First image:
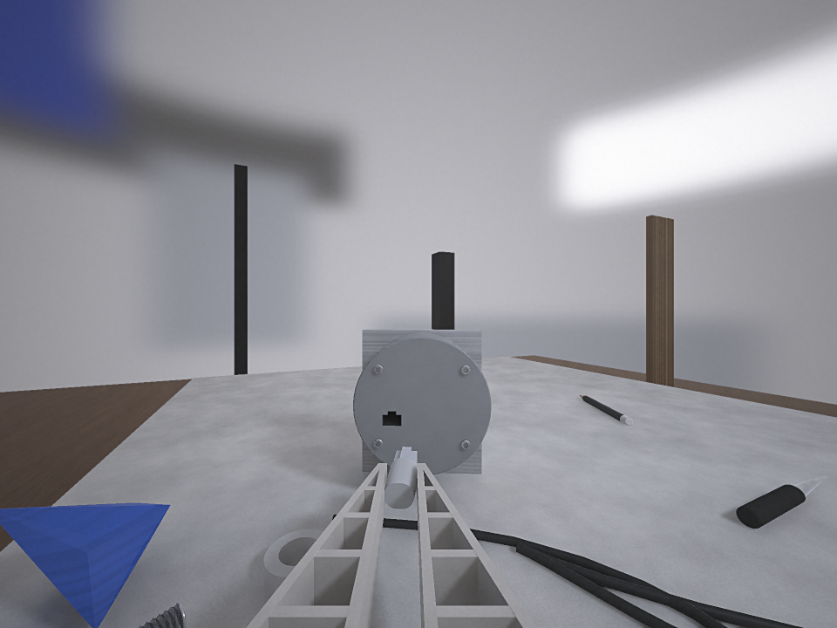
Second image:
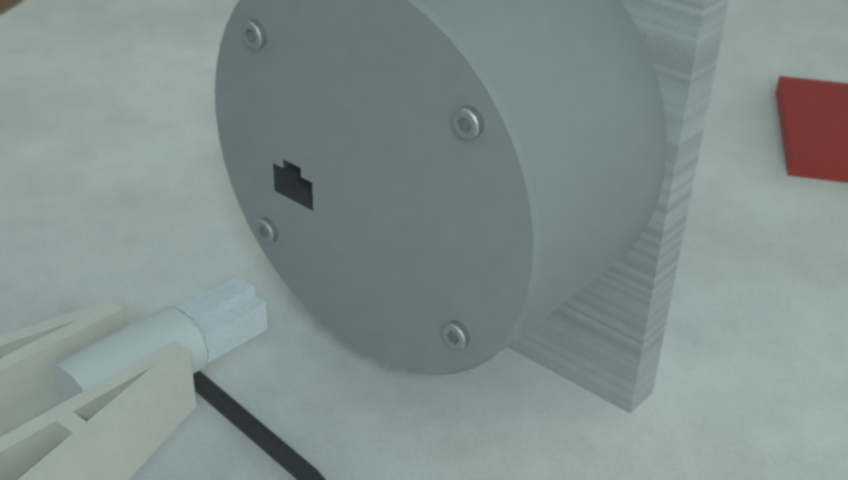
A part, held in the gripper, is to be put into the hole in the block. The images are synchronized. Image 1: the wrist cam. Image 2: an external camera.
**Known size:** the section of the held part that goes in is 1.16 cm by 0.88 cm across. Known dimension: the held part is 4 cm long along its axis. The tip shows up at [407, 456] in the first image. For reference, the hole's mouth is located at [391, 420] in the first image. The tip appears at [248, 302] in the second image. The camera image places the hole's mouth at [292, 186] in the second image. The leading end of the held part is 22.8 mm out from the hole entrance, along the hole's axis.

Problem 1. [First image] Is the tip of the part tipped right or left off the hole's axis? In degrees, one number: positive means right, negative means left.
3
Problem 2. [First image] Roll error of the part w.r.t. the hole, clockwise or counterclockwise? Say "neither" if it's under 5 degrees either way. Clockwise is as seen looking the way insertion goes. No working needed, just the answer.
neither
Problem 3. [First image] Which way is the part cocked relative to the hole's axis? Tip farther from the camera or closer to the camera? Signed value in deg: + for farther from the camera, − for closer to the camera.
-1
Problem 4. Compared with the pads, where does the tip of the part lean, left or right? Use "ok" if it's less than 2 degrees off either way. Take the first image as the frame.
right
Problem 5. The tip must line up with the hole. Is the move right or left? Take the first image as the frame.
left
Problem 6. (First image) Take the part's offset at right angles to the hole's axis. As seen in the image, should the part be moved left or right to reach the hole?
Left
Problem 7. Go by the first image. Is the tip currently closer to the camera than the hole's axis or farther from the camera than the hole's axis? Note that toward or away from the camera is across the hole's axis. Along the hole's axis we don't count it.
farther
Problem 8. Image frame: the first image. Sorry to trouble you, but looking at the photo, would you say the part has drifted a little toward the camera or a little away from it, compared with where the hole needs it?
away
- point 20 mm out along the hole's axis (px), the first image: [388, 431]
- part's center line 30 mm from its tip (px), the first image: [401, 484]
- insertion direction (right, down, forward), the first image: [0.03, 0.00, 1.00]
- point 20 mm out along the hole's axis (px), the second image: [219, 224]
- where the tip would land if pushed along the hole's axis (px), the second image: [329, 255]
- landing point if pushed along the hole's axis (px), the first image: [408, 440]
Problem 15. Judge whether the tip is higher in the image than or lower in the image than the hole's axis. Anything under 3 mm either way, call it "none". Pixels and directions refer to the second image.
lower
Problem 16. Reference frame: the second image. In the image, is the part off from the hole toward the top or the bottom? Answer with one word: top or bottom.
bottom
